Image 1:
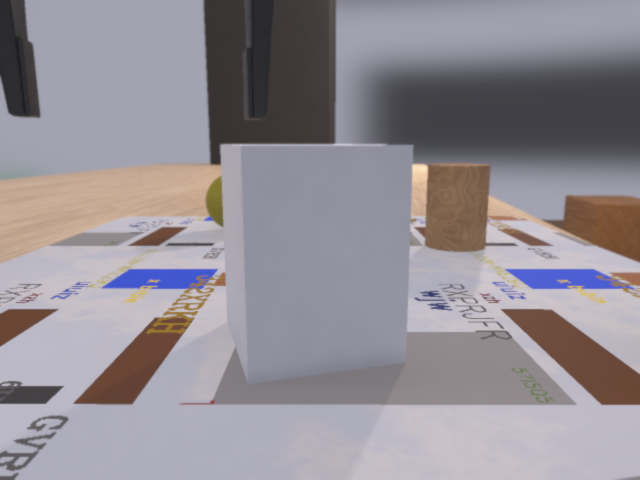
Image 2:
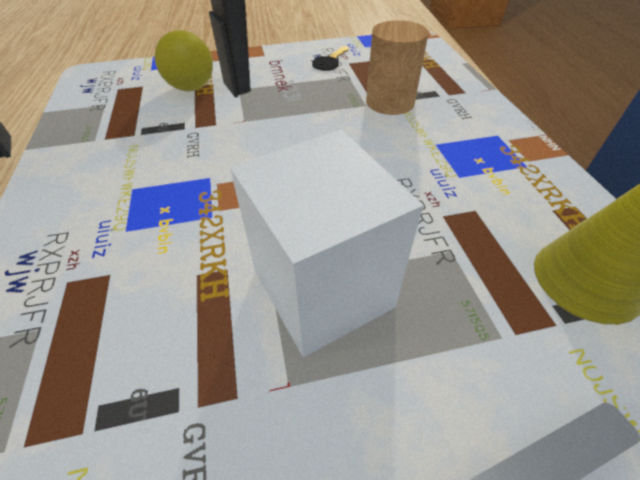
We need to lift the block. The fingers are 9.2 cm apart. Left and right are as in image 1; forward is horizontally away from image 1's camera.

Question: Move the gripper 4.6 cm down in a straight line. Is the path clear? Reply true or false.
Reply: true
